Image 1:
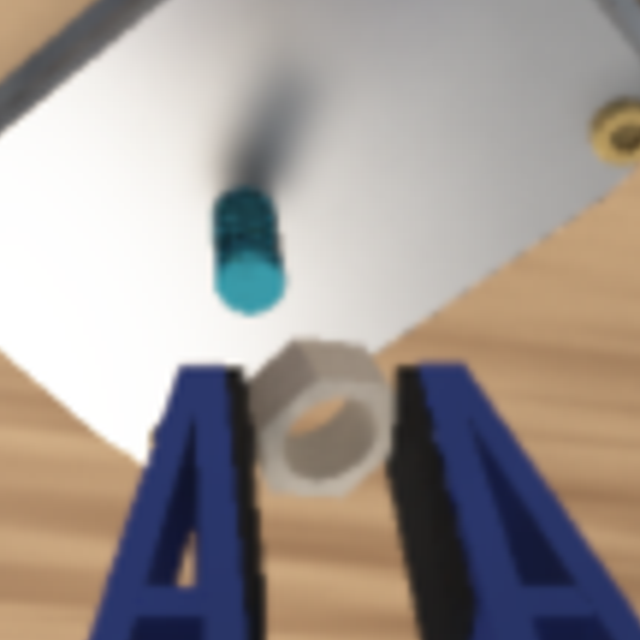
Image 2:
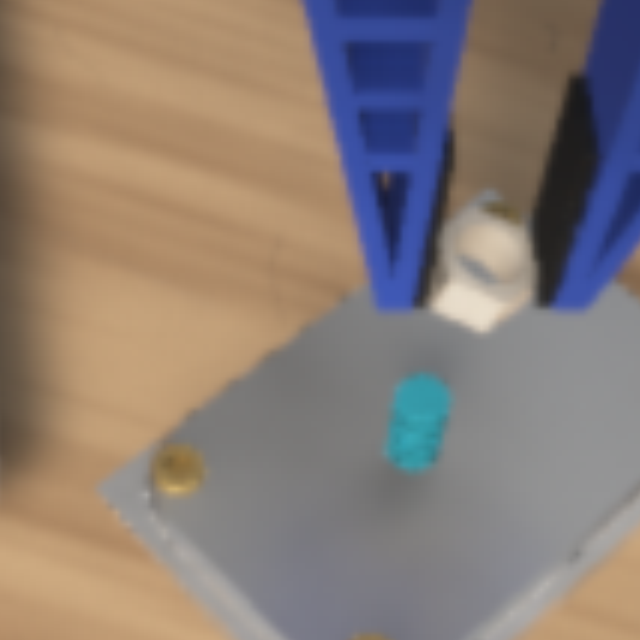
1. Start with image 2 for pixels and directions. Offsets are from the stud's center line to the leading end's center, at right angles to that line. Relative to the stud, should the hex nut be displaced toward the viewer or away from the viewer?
Toward the viewer
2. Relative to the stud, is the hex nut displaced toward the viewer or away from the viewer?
Away from the viewer
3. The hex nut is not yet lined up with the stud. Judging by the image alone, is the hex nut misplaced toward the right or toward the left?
Toward the right
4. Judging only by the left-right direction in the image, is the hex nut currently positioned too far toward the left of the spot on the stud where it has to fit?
No
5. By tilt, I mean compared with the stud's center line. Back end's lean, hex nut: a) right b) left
a
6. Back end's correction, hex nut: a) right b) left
b
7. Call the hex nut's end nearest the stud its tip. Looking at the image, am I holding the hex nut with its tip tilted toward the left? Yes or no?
Yes
